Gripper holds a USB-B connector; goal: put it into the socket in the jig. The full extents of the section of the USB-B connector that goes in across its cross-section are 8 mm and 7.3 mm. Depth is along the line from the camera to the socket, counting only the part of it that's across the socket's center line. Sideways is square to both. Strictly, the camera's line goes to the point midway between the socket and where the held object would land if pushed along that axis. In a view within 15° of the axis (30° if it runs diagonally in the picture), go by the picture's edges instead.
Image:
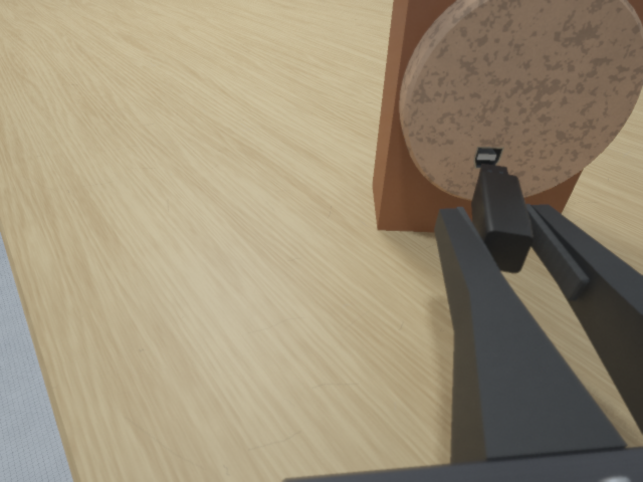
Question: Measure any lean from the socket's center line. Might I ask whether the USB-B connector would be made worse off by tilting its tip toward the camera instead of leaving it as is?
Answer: No

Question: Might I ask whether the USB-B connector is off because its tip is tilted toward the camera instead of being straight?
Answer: No

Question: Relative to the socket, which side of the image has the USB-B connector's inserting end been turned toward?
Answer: Right

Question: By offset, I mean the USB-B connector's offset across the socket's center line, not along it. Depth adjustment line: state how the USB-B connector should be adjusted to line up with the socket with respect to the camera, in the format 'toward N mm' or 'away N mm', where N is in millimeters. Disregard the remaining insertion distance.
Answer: away 1 mm

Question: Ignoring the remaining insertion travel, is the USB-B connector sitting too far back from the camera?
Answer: No.
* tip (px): (491, 174)
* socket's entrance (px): (487, 158)
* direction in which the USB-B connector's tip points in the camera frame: [0.26, -0.56, 0.79]
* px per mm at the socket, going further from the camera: 2.3
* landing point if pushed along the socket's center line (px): (481, 157)
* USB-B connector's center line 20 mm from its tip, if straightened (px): (510, 208)
